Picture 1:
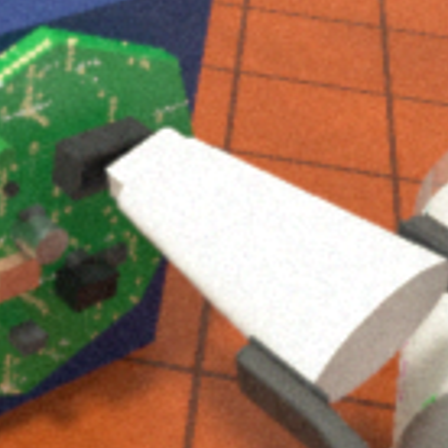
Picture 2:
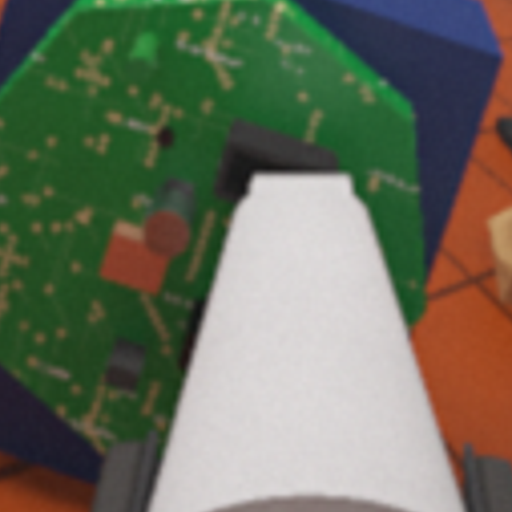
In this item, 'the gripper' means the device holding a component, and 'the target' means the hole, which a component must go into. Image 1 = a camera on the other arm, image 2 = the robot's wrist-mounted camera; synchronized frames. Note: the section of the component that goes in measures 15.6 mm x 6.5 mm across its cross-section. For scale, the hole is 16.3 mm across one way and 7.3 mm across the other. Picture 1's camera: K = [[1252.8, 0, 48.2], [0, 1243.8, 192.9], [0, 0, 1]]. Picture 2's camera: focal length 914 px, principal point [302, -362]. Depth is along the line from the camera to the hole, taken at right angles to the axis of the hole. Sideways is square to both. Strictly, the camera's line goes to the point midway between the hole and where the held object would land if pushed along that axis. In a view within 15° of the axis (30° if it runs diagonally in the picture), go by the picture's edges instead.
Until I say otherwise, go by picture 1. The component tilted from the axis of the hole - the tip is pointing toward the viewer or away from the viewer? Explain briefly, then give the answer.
If it were straight, the component would be seen about 53° from end-on
It's seen about 57° from end-on
Its tail end leans 57 - 53 = 4° away from the viewer, so its tip points toward the viewer
Answer: Toward
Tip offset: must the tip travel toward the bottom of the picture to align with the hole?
Yes
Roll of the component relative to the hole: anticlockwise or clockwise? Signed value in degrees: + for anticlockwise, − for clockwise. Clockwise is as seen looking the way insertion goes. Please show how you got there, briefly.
Across its tip, its midline runs from [109, 180] to [166, 139]
Matched to the hole, that would run from [109, 171] to [165, 148]
So it's rolled about 17° anticlockwise
Answer: 17
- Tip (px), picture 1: [138, 159]
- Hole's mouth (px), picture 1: [114, 166]
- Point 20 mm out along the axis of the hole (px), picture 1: [185, 219]
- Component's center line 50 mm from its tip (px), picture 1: [342, 303]
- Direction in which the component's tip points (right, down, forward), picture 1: [-0.64, -0.50, 0.58]
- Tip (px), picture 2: [300, 194]
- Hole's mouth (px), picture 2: [275, 186]
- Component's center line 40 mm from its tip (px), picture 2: [305, 418]
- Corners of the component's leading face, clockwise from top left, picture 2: [255, 176], [346, 176], [345, 213], [255, 212]
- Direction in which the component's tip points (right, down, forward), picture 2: [-0.01, -0.06, 1.00]
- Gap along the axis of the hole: 1.7 mm
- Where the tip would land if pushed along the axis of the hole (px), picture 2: [301, 188]
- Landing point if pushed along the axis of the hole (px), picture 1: [132, 155]
